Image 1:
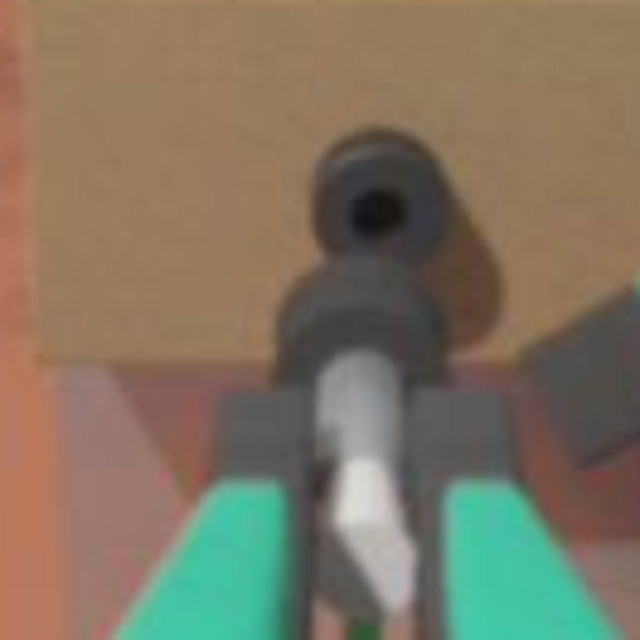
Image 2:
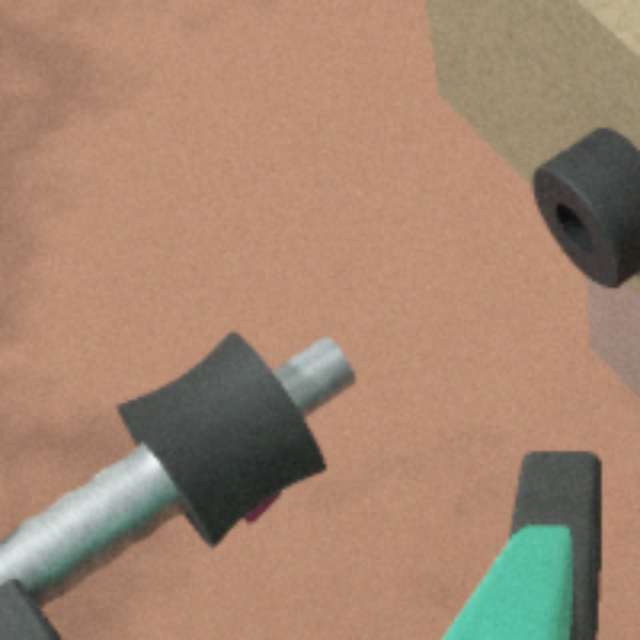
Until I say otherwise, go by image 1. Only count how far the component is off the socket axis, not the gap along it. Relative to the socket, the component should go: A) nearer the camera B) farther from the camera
B
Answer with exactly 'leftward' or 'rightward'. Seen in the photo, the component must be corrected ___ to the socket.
rightward
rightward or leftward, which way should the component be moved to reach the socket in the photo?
rightward
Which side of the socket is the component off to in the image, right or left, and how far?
Left, 2 mm
